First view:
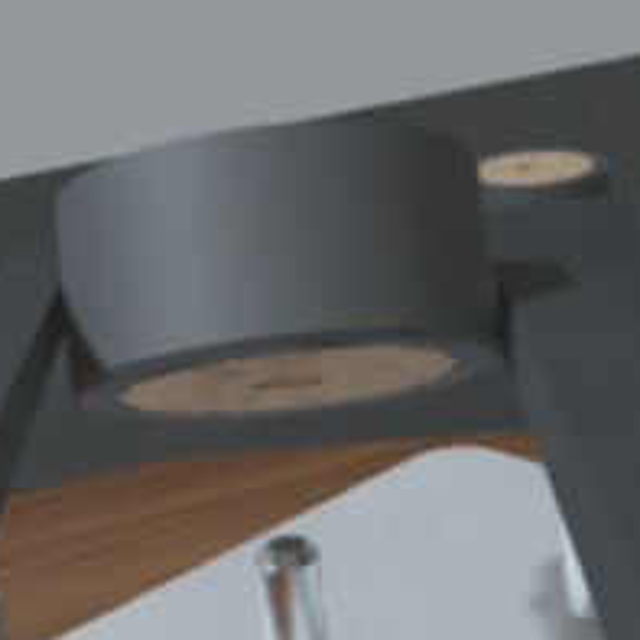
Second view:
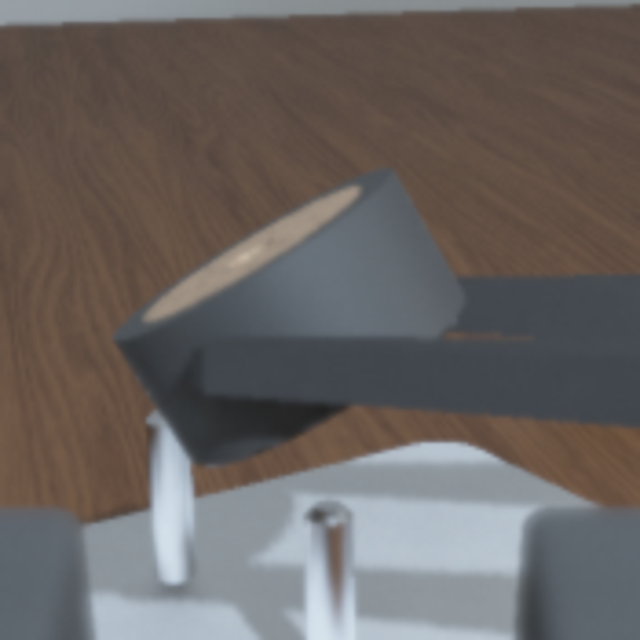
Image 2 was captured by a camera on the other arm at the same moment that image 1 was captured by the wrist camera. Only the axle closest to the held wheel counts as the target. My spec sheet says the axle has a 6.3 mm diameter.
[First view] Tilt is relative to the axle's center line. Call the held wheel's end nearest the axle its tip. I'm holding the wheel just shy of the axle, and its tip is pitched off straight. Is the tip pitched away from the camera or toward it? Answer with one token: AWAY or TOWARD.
TOWARD
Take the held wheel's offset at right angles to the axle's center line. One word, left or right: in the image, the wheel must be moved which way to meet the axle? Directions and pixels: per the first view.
left
